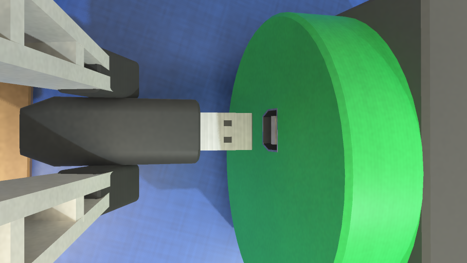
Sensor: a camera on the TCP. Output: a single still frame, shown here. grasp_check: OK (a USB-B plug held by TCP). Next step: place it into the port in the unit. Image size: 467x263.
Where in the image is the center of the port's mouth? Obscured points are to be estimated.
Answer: (269, 130)
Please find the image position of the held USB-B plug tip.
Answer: (246, 131)
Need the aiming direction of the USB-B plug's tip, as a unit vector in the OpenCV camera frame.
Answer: [0.95, 0.00, 0.32]
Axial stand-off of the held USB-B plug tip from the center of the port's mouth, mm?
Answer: 5.1 mm
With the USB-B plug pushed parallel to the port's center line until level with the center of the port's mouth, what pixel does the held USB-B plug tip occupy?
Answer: (267, 131)
